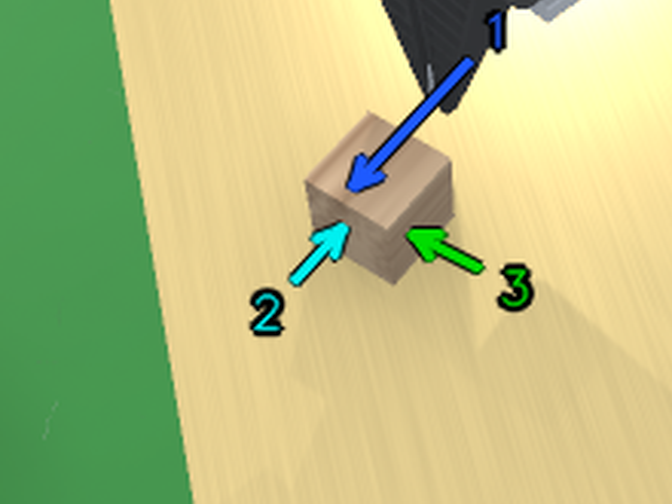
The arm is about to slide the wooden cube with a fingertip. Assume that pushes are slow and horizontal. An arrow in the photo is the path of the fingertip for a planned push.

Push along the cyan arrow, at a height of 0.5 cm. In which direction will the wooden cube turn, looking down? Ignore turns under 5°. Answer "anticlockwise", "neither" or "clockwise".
clockwise
